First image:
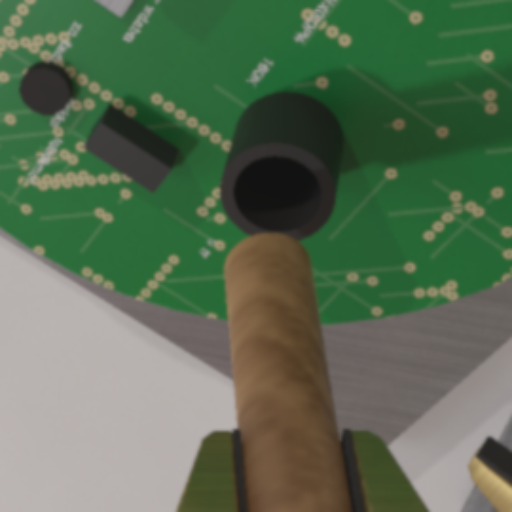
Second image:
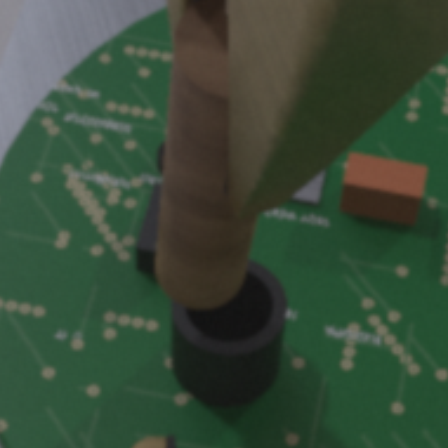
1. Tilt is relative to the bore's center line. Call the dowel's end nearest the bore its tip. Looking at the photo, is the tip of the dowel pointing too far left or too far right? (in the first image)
It's pointing too far left.
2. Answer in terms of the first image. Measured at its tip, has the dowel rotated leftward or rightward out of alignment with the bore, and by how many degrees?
Leftward, 10.8°
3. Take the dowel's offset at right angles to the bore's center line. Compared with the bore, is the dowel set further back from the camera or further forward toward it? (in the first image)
Further back
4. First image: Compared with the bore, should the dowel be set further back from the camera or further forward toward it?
Further forward
